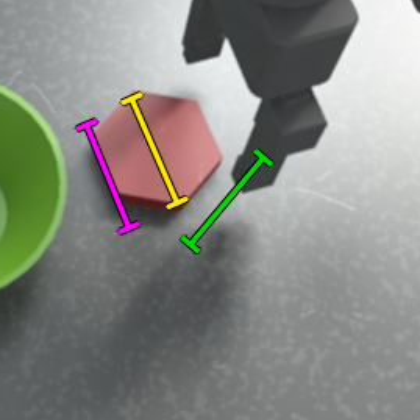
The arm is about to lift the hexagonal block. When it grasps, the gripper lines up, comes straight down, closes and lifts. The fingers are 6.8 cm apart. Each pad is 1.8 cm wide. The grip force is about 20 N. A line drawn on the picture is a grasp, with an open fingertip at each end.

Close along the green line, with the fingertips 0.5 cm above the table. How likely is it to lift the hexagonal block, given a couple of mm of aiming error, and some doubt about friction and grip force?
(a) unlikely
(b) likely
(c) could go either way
a
